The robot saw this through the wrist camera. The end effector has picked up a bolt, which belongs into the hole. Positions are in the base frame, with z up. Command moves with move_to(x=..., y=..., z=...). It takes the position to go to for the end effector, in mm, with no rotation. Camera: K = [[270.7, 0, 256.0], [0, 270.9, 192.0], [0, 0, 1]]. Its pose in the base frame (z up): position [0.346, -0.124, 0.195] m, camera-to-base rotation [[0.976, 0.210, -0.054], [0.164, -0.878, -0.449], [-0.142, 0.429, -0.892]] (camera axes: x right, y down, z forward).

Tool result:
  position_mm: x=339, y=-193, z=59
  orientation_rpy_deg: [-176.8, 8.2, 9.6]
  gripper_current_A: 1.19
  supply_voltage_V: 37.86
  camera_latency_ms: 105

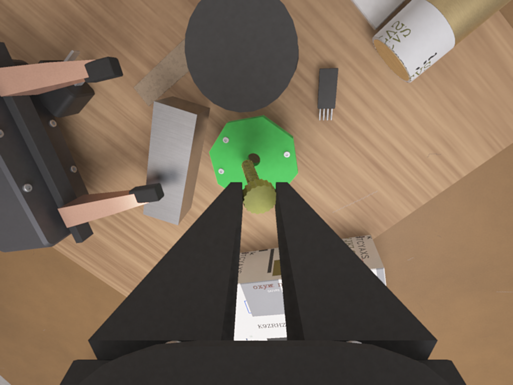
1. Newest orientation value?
[-176.8, 8.2, 9.6]

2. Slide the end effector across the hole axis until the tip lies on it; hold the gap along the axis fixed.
move_to(x=342, y=-191, z=59)

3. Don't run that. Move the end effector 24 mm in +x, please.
move_to(x=363, y=-193, z=59)
